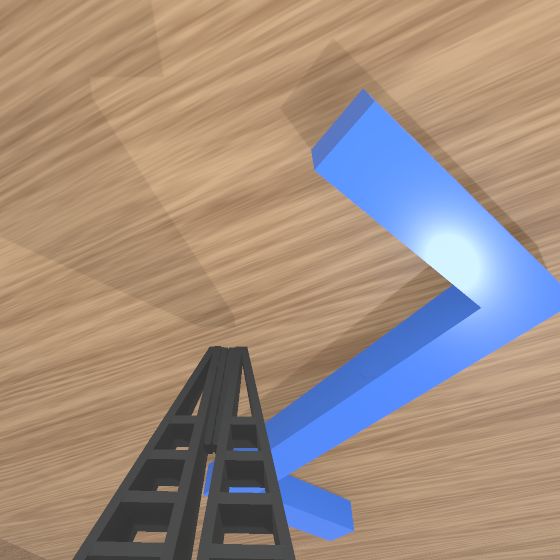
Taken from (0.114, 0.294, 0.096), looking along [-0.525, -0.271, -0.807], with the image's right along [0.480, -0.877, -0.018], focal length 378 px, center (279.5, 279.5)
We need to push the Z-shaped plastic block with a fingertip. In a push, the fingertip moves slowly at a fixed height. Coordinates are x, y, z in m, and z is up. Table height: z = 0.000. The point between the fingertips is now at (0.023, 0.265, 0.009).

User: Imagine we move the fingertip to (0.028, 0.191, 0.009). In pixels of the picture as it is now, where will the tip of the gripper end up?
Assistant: (413, 411)

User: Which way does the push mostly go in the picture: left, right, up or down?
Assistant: right

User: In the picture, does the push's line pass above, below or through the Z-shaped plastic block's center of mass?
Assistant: Above it

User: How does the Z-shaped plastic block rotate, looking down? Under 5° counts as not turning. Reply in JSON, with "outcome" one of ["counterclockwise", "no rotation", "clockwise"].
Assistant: {"outcome": "clockwise"}

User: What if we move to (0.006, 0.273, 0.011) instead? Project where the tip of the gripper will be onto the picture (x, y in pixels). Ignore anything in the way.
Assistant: (189, 378)
